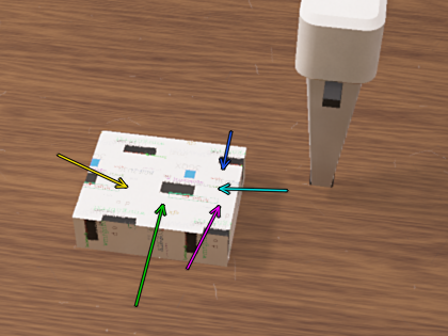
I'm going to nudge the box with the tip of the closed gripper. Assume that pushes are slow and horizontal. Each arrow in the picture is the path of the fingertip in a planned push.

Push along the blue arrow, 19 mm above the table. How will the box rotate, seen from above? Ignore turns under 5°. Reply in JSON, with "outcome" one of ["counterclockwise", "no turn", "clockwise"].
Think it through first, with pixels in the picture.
The push goes from [231, 131] to [223, 168].
In the picture, it goes mostly down.
The center of mass is at [162, 196]. Projected to the push's height, it's at [162, 189].
The push's line passes right of the center of mass.
Pushing down, right of the center of mass, turns it clockwise.
Answer: {"outcome": "clockwise"}
